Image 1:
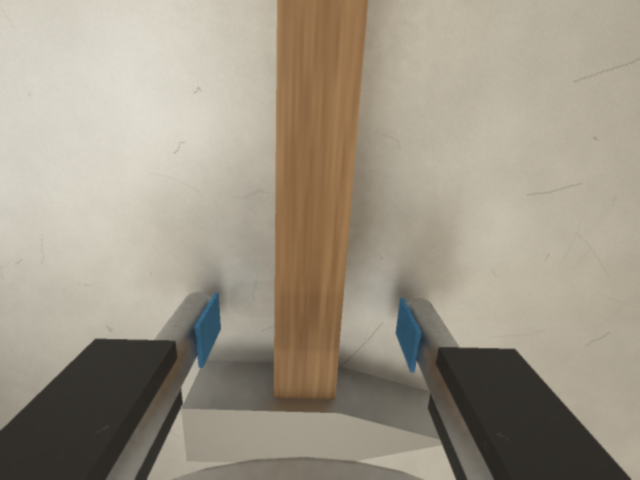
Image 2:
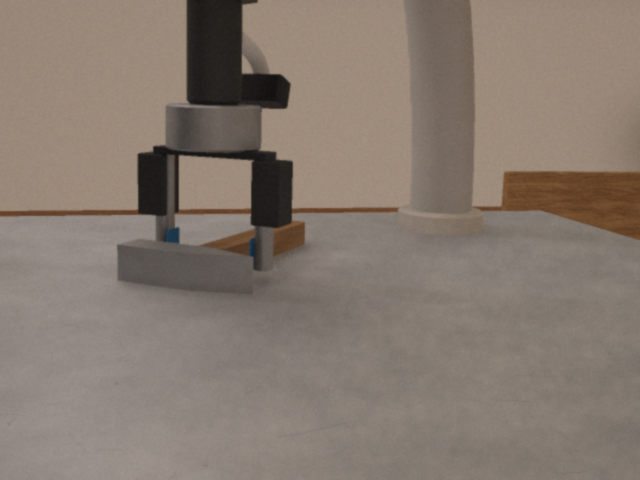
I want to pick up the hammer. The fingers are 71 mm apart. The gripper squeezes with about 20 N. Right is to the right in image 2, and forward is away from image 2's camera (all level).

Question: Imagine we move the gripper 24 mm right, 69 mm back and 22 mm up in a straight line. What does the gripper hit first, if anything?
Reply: The hammer
